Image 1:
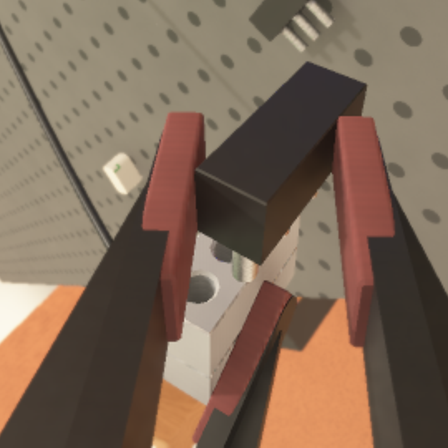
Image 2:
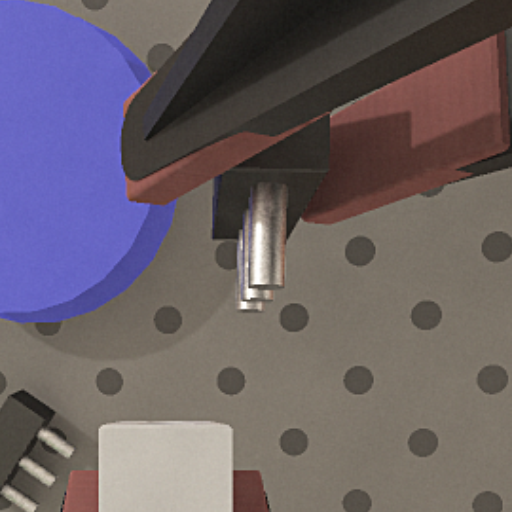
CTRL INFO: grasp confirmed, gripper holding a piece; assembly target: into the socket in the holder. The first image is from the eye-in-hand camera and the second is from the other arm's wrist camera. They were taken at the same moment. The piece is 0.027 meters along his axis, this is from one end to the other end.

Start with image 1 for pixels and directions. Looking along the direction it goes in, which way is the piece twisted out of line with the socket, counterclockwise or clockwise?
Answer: It's twisted 2° clockwise out of line.

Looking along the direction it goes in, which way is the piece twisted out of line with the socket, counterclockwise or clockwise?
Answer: It's twisted 2° clockwise out of line.

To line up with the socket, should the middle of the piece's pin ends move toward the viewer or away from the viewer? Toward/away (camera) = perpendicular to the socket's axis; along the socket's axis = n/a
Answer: Away

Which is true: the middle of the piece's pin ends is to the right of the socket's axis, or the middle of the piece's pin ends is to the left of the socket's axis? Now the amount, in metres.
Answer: Right, 0.0099 m

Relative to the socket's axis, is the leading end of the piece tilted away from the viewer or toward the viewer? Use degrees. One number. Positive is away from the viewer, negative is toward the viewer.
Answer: 2

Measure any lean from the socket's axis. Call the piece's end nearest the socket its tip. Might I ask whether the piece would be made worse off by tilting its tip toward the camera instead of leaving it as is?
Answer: No

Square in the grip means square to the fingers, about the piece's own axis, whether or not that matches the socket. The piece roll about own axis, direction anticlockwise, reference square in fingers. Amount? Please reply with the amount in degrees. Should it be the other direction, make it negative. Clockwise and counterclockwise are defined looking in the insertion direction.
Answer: -30
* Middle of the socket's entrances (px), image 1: (229, 247)
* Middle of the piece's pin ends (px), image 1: (277, 228)
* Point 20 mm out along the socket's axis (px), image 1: (230, 181)
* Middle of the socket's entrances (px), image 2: (165, 422)
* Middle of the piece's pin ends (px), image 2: (257, 300)
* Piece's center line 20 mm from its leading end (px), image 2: (260, 164)
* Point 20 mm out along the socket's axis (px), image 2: (165, 290)
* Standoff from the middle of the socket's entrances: 0.0179 m
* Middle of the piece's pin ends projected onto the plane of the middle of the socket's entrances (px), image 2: (258, 423)
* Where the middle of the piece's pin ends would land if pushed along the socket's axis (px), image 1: (272, 288)
